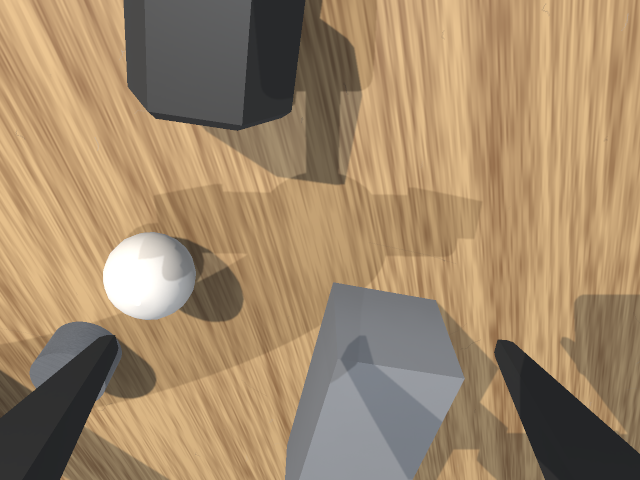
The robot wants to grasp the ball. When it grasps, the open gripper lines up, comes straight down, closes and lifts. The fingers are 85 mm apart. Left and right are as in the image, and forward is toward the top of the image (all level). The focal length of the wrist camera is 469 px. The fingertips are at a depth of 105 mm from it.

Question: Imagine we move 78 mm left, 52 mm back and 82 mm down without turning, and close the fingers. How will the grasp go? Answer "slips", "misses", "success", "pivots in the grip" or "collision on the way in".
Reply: misses

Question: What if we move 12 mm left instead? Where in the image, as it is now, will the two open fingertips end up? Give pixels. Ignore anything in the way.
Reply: (62, 342) and (442, 346)
